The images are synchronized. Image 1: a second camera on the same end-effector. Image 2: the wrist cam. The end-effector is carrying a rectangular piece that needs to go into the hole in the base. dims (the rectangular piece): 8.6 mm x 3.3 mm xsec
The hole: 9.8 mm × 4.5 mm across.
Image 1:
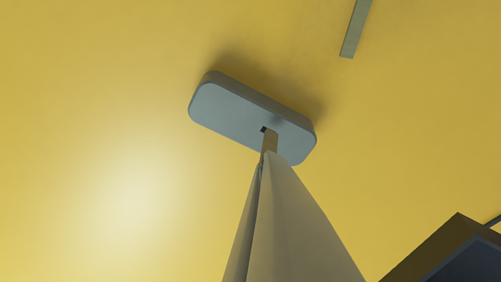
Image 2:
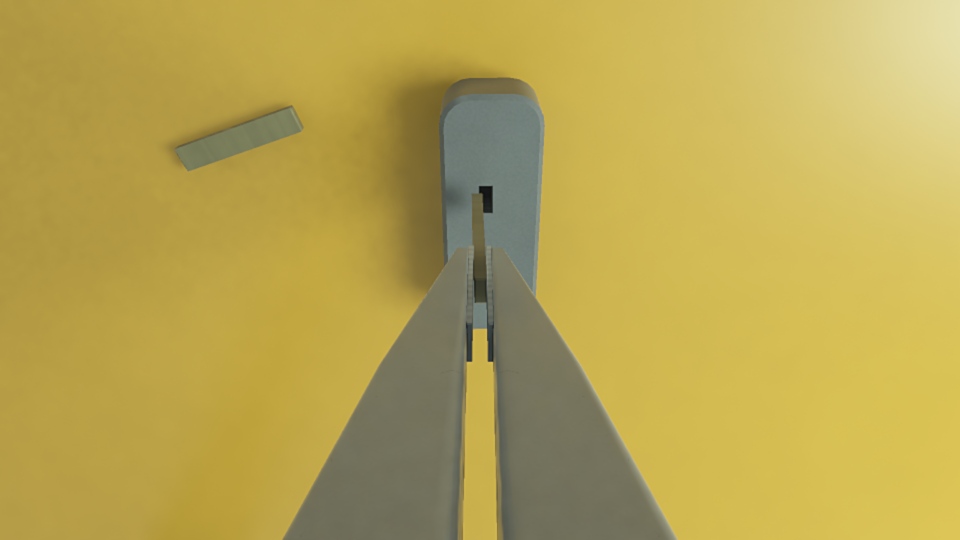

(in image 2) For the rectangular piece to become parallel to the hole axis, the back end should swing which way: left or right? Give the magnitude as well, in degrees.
0°
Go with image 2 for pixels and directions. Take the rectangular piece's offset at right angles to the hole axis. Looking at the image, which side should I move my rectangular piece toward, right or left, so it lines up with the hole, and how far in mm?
Right, 2.9 mm
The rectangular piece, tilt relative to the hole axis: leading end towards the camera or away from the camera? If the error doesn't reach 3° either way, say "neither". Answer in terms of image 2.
Towards
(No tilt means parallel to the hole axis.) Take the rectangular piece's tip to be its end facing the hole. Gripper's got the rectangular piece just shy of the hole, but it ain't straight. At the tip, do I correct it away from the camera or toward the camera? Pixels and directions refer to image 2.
Away
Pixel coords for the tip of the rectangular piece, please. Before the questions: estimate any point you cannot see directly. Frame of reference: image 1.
(271, 132)
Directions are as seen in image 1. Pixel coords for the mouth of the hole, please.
(268, 131)
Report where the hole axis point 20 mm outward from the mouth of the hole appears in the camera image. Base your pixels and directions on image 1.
(268, 147)
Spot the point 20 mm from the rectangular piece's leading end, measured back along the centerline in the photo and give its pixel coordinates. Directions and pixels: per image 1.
(269, 147)
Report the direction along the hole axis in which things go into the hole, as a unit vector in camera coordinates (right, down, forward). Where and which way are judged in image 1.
[0.02, -0.51, 0.86]
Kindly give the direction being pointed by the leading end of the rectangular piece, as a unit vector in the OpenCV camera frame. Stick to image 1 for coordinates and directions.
[0.11, -0.47, 0.88]
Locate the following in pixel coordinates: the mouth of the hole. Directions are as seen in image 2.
(485, 199)
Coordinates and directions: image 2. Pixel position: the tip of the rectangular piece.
(476, 204)
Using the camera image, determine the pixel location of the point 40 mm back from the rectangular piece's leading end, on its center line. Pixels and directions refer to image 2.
(480, 281)
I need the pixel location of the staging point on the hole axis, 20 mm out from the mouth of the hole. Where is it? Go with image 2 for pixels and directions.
(487, 227)
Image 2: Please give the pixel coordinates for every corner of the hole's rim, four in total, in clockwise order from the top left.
(478, 186), (492, 185), (492, 213), (478, 213)
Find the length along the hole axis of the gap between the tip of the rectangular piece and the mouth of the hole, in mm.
5.0 mm
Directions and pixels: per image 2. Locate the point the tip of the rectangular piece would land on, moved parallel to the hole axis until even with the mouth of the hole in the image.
(476, 197)
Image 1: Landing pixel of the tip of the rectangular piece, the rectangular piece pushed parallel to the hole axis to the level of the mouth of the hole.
(271, 128)
